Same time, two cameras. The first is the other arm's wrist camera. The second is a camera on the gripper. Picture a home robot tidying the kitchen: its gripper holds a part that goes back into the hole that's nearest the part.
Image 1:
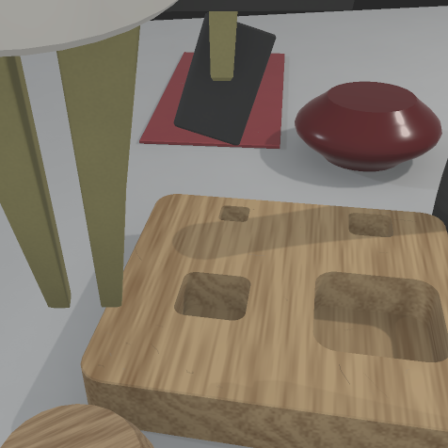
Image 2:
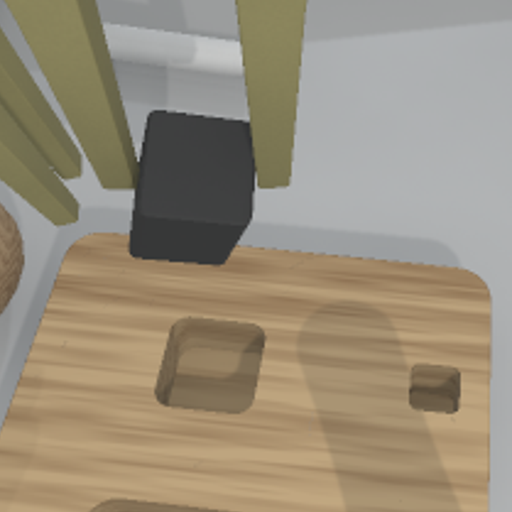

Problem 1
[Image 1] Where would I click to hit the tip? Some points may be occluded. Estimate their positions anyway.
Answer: (206, 131)
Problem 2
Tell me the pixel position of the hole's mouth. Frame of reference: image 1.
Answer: (213, 294)
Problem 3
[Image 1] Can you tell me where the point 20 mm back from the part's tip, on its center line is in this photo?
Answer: (226, 68)
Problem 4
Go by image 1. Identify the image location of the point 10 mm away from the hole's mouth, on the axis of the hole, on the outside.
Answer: (213, 274)
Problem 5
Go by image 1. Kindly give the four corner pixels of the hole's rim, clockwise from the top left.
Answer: (185, 270), (252, 277), (243, 321), (171, 313)
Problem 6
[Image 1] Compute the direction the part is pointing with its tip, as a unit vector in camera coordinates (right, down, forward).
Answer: [-0.29, 0.87, 0.39]
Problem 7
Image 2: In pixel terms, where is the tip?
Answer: (181, 215)
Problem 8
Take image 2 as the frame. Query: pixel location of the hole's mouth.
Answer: (211, 363)
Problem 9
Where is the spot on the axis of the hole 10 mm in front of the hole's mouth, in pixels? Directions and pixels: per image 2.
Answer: (207, 346)
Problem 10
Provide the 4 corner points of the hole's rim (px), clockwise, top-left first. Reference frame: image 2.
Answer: (174, 314), (268, 324), (251, 416), (150, 404)
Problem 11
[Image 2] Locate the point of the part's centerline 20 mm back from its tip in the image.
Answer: (192, 187)
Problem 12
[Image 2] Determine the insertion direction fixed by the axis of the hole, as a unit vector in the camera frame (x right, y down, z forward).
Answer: [-0.01, 0.63, 0.77]
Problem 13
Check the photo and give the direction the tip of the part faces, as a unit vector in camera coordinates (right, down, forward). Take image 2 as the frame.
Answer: [-0.26, 0.35, 0.90]
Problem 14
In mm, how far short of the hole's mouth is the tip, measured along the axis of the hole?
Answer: 67.5 mm
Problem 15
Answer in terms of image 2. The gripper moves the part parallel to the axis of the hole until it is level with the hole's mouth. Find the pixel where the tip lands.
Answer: (213, 354)
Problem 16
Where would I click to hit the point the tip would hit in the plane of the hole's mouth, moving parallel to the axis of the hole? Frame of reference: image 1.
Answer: (206, 294)
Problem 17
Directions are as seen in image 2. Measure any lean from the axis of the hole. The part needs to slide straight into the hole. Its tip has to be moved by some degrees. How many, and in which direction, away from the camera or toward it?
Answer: 21 degrees, toward the camera.
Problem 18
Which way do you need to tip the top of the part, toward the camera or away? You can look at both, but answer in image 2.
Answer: away
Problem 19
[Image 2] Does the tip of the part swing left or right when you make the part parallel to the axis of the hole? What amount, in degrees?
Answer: 9 degrees right
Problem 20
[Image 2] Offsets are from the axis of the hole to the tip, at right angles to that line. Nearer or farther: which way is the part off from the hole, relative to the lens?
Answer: Farther
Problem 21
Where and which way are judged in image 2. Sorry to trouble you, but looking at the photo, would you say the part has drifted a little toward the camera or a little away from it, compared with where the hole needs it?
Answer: away
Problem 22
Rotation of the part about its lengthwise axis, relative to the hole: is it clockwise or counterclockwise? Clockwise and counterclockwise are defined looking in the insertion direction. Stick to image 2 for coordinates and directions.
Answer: counterclockwise
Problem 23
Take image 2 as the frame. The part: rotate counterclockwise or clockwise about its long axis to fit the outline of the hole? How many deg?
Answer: 8 degrees clockwise
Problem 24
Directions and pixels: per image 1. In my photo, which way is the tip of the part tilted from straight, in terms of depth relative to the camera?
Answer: Toward the camera
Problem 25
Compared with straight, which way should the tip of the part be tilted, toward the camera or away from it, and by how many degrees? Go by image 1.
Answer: Away from the camera, 15°
